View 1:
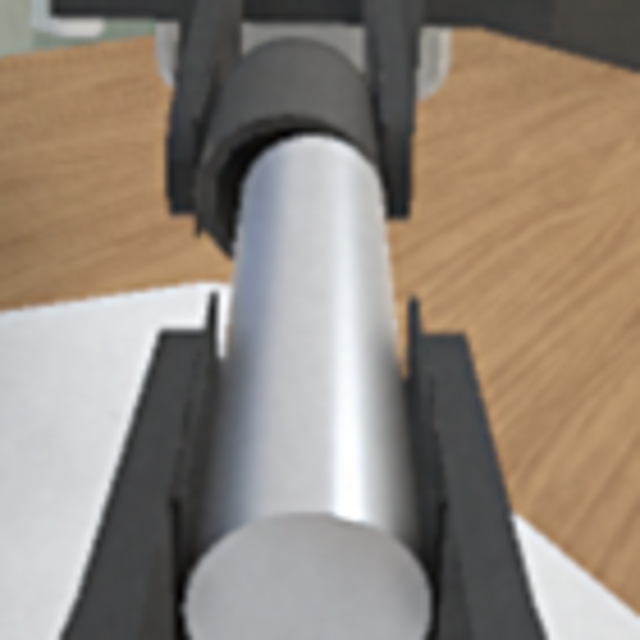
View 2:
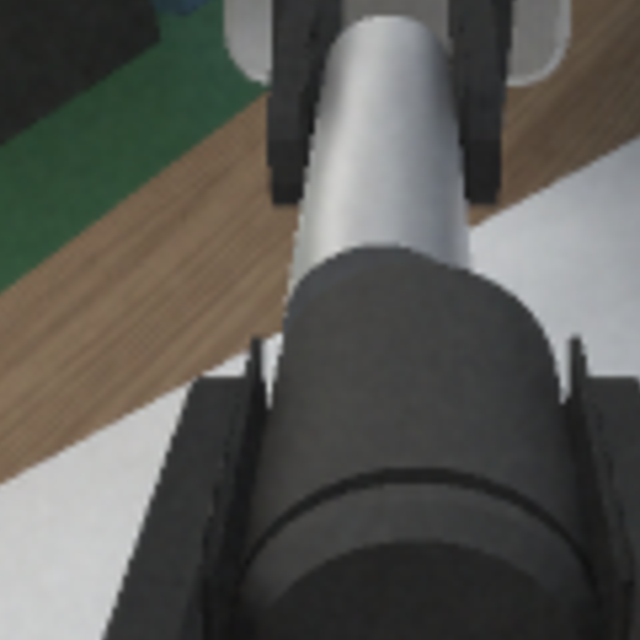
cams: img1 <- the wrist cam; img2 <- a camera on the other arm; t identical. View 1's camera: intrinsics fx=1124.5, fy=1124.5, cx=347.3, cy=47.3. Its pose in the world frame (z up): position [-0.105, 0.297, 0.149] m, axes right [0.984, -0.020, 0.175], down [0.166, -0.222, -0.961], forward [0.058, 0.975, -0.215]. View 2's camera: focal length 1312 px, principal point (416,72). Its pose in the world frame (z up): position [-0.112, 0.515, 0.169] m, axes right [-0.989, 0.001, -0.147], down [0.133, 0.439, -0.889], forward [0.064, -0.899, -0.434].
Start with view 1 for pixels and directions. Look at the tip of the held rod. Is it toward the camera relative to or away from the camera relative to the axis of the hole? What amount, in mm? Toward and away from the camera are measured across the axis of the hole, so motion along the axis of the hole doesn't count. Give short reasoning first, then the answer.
View 1: tip at (312,201), hole at (288,198)
View 2: tip at (380,332), hole at (416,386)
Let g be the gap along the axis, d the offset away from view 1's camera, and s the offset to the right in view 1
s ≈ 3.0 mm
In view 1 it looks 0.2 mm out along the axis: 0.45 g + 0.89 d - 0.02 s = 0.2
In view 2 it looks 4.4 mm out along the axis: 0.55 g - 0.84 d - 0.03 s = 4.4
Solving: g = 4.9 mm, d = -2.2 mm
Final answer: 2.2 mm toward

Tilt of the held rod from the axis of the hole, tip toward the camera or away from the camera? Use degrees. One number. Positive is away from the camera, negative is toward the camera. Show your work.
If it were straight, the held rod would be seen about 27° from end-on
It's seen about 27° from end-on
Its tail end leans 27 - 27 = 0°
Final answer: 0
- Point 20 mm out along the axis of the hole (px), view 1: (281,281)
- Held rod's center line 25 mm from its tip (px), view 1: (311,314)
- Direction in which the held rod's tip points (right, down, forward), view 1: [-0.03, -0.32, 0.95]
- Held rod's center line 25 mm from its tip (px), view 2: (384,203)
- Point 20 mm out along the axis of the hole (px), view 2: (416,268)
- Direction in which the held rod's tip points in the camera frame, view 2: [0.01, 0.34, -0.94]
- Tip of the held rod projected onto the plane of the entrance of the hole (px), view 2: (378,364)
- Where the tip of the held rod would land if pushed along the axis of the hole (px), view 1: (313,183)

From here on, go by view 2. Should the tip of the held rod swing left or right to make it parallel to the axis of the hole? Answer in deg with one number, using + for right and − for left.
-1

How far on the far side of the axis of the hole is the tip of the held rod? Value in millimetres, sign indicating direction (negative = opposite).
-2.0

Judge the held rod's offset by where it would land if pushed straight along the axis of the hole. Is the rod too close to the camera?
Yes.
